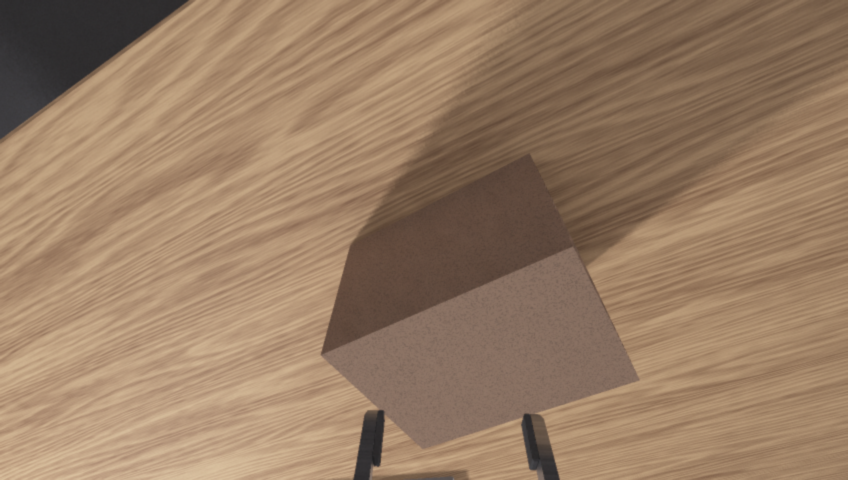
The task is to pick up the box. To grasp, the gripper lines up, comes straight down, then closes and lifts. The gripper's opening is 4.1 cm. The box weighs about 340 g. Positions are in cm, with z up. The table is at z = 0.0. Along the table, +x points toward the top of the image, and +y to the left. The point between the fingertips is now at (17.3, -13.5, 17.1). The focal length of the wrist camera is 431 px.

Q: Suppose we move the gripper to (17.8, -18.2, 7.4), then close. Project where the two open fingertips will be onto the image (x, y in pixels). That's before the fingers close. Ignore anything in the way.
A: (502, 225) and (588, 227)

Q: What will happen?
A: It slips out as the fingers close.
